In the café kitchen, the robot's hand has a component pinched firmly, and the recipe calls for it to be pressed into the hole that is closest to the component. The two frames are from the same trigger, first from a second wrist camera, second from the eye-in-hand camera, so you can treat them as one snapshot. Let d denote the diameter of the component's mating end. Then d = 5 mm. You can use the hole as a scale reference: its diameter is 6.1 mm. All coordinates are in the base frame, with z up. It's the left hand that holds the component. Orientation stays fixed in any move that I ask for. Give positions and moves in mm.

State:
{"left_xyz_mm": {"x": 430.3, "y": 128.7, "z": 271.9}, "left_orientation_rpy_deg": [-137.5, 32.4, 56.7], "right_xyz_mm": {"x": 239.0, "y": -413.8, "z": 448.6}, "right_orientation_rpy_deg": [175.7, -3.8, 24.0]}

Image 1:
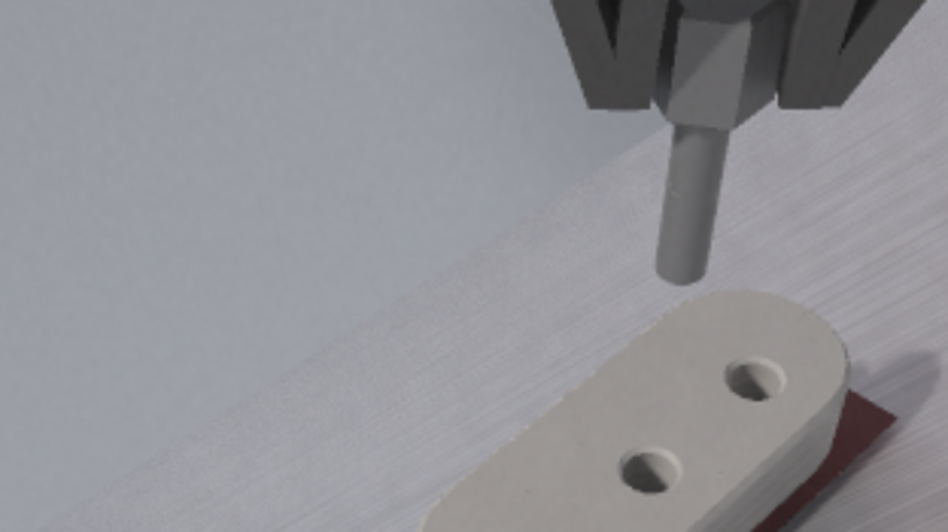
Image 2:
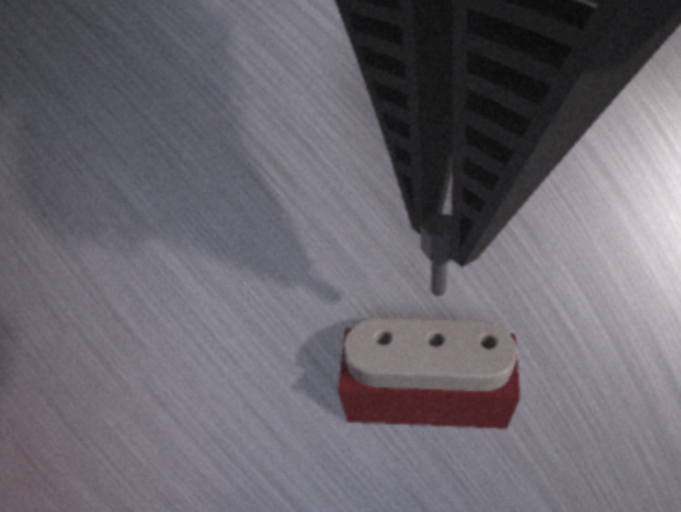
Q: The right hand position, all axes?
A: {"x": 239.0, "y": -413.8, "z": 448.6}
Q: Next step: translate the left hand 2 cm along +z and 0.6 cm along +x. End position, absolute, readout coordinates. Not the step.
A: {"x": 436.3, "y": 128.7, "z": 291.9}
